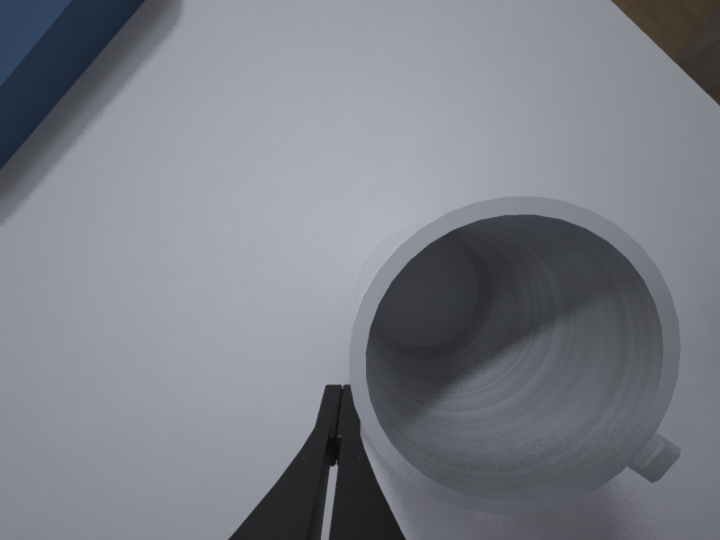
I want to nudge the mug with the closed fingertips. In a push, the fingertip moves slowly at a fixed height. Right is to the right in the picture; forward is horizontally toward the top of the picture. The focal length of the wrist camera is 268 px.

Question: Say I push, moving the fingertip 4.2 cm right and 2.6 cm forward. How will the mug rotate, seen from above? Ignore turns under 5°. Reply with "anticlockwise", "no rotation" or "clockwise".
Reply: anticlockwise
